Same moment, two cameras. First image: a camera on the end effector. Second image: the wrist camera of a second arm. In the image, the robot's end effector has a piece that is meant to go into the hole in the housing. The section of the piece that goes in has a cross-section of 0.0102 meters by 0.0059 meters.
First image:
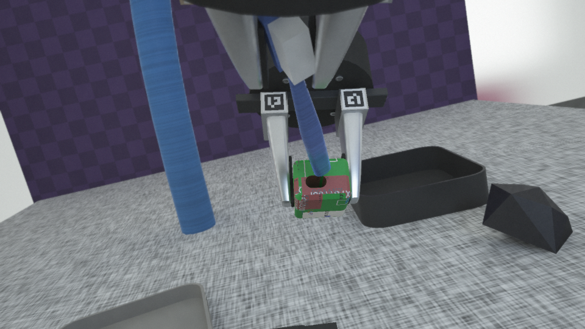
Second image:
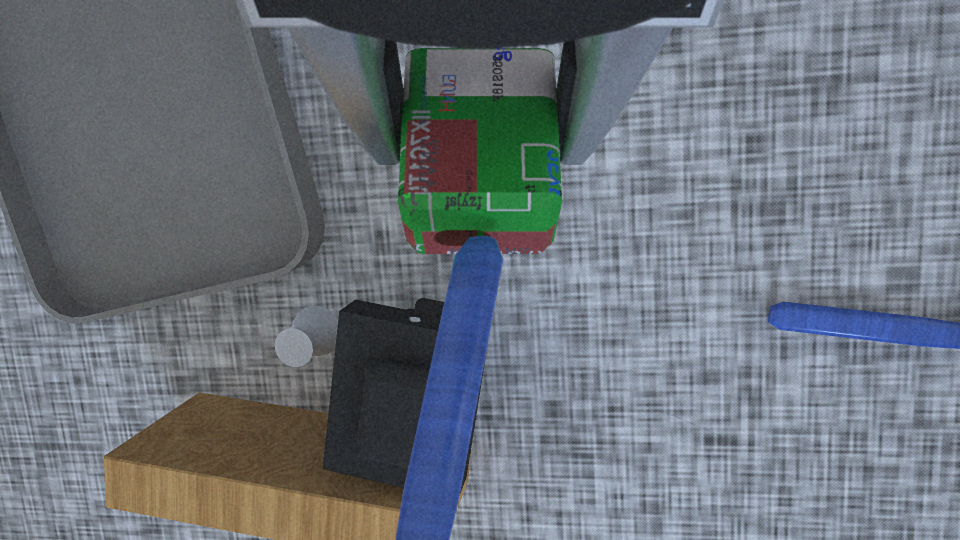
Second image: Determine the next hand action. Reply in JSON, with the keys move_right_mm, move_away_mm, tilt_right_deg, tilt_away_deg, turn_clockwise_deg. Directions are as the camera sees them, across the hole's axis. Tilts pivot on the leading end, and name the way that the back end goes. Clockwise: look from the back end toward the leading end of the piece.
{"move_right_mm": -4.0, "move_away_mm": 4.3, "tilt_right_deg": 10, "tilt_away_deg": 1, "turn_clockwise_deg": 27}
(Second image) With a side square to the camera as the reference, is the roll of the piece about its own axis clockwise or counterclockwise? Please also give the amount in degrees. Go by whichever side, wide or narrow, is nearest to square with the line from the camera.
Counterclockwise, 32°
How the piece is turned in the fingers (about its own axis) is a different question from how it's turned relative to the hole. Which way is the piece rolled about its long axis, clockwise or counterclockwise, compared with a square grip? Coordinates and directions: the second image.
Counterclockwise
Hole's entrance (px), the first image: (316, 181)
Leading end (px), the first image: (323, 172)
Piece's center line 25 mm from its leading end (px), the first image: (317, 153)
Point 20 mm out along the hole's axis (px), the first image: (318, 167)
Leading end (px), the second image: (482, 240)
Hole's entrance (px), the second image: (462, 238)
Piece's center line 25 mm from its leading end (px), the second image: (458, 360)
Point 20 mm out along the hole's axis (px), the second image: (461, 330)
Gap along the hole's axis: 2.7 mm
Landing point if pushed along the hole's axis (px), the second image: (482, 228)
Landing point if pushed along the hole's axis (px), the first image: (322, 174)
